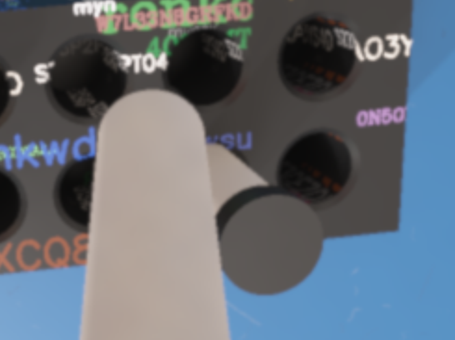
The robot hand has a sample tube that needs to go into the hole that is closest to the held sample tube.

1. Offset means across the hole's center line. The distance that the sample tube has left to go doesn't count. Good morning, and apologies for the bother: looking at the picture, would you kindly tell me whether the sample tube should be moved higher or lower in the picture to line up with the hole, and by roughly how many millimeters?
Lower, by 1.2 mm
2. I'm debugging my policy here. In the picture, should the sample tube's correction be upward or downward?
Downward
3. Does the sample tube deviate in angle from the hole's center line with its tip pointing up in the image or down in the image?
up
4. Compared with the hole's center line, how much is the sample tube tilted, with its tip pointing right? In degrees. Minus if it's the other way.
10.5
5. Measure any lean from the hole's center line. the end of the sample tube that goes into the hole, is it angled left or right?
right
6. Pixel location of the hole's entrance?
(89, 80)
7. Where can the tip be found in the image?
(150, 136)
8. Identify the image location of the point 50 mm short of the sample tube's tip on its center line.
(152, 262)
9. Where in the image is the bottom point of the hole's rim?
(88, 119)
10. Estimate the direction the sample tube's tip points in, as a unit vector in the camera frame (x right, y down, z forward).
[0.10, -0.55, 0.83]
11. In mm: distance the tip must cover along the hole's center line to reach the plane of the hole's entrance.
Hard to tell when looking along the axis: about 73 to 103 mm. A look from the side would settle it.
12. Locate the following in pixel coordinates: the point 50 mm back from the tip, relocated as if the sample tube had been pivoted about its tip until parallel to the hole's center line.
(210, 201)
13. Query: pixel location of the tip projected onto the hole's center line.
(143, 142)
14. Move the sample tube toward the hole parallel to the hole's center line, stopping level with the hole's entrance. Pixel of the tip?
(95, 76)
